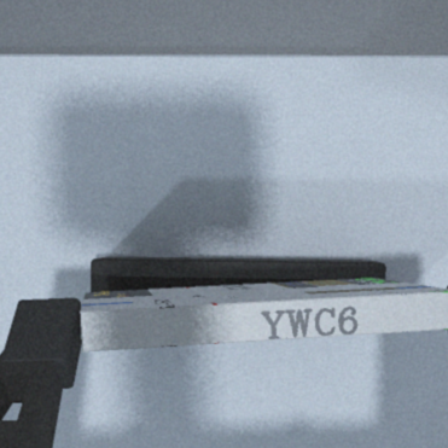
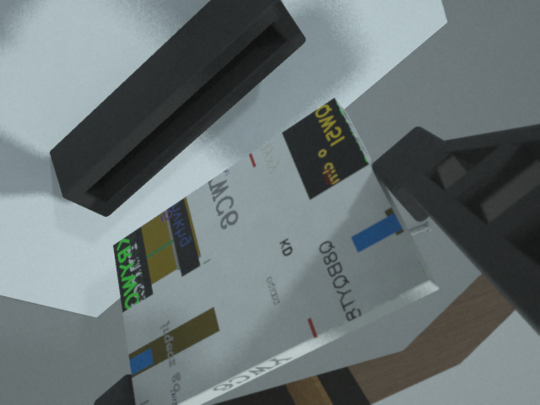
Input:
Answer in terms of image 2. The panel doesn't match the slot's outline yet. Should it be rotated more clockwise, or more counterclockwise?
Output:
It should be rotated more clockwise.
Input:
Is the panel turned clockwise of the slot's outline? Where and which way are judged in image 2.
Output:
No.
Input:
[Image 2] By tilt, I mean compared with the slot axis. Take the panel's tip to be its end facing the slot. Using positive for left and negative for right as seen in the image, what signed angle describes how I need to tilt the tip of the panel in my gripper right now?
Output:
11°
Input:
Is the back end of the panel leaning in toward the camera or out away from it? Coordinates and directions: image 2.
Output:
away
